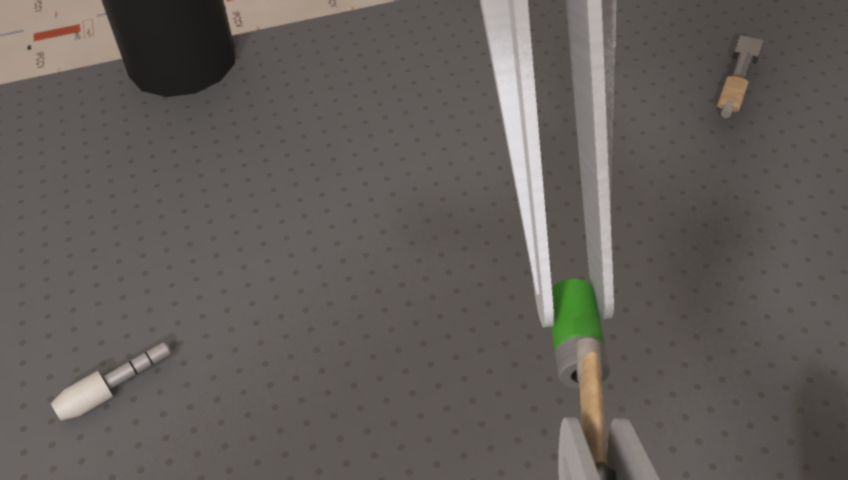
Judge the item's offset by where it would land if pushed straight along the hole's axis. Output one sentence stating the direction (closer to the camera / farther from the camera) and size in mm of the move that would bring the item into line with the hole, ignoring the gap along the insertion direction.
Move it 13.0 mm farther from the camera.

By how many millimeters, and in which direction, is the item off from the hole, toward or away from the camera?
13.0 mm toward the camera

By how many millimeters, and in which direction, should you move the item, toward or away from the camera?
13.0 mm away from the camera

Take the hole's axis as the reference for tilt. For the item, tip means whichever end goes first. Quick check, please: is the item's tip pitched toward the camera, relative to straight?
Yes

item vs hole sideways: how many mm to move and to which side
1.8 mm, left

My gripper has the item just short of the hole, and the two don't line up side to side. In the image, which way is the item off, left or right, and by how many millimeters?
Right, 1.8 mm

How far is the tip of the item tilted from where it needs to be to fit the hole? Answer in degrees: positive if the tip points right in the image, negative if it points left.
+5°

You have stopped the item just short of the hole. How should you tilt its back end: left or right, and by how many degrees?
Right, 5°

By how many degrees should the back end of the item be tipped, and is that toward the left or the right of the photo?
5°, toward the right.
